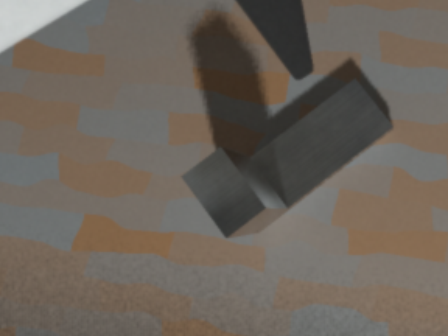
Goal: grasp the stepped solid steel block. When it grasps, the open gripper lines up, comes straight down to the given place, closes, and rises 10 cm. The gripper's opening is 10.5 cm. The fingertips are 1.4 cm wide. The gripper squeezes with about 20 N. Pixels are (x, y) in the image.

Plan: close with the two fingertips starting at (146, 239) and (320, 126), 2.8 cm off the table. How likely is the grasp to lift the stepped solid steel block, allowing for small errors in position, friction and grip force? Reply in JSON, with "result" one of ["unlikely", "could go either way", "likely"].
{"result": "likely"}
